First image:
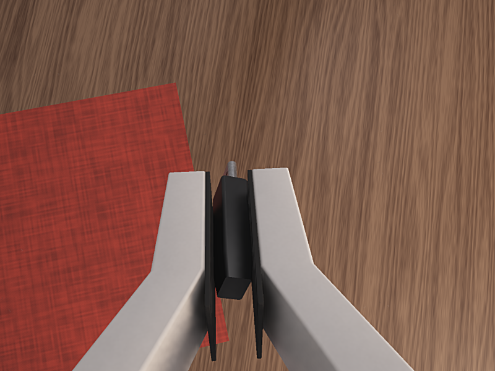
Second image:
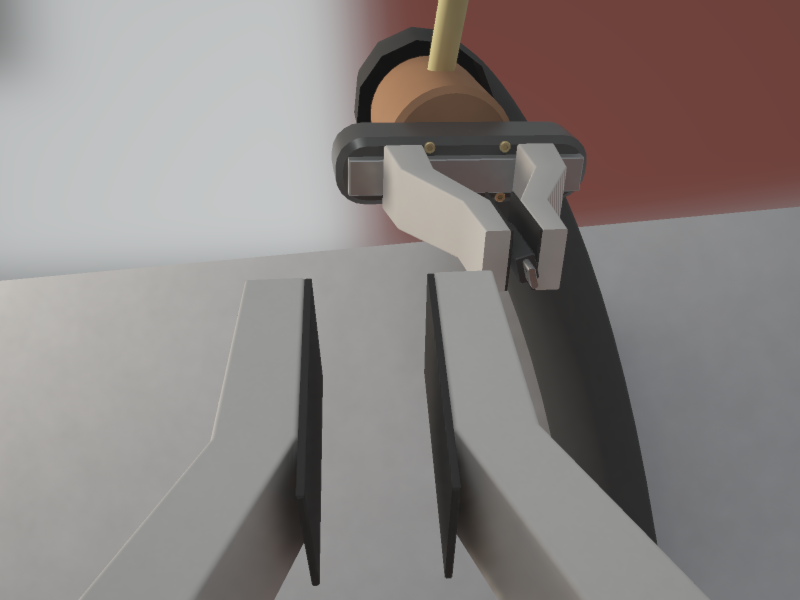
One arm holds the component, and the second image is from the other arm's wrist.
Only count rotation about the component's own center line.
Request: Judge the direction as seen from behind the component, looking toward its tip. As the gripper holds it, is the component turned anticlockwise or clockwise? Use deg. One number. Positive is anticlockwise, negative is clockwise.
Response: -17
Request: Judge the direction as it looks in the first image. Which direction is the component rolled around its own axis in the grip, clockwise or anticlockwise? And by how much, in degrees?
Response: clockwise, 17°
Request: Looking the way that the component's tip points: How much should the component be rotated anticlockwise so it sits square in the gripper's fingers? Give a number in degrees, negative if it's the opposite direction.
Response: 17
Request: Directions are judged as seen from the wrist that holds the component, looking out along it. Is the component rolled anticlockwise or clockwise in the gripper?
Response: clockwise
